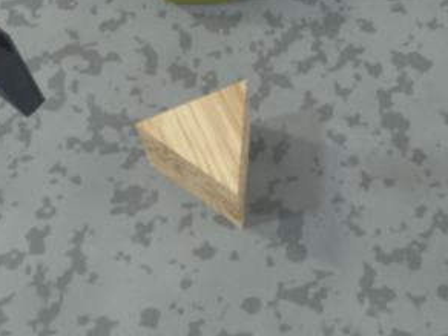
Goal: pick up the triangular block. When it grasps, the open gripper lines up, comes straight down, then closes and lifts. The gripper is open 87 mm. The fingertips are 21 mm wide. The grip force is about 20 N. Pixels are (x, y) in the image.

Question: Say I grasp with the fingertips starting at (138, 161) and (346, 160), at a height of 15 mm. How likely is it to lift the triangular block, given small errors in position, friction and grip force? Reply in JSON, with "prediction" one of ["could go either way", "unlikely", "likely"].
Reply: {"prediction": "could go either way"}
